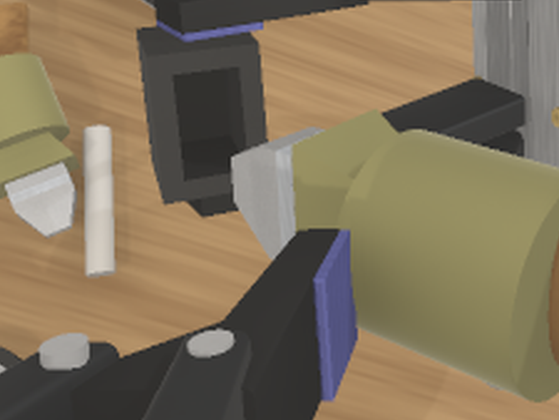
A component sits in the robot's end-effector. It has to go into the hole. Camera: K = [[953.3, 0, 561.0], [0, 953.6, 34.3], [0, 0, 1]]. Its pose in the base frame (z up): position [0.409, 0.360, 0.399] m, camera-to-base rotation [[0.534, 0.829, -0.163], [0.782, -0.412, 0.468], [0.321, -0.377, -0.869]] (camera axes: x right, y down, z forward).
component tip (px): (242, 174)
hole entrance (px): (211, 123)
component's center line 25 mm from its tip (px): (351, 212)
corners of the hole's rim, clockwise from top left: (172, 75), (239, 66), (248, 169), (184, 181)
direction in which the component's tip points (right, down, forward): [-0.86, -0.17, 0.48]
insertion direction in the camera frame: [-0.46, -0.21, 0.86]
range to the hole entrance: 19.4 cm
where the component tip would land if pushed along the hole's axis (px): (223, 137)

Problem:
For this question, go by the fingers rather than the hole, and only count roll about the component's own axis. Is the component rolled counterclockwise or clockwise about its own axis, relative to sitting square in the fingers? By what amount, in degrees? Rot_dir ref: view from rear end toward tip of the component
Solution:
5 deg clockwise

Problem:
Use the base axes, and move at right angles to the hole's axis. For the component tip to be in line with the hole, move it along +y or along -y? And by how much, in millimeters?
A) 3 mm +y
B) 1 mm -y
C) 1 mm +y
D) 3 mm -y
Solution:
B

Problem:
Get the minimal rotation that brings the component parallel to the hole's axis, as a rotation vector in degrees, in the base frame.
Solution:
[23, -12, -18]

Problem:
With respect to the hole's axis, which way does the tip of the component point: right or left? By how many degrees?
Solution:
29 deg left

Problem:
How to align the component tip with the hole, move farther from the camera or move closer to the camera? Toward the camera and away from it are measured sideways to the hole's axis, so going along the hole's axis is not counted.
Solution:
closer

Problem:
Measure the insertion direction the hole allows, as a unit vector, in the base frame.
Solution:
[-0.56, 0.13, -0.82]

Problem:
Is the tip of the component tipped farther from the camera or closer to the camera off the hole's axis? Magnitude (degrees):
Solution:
14 deg closer

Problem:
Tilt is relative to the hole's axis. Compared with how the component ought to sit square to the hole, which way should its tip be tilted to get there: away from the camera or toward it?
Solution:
Away from the camera

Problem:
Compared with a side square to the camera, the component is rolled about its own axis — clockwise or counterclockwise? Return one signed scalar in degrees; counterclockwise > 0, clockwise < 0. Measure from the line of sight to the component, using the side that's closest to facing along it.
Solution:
35
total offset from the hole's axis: 4 mm
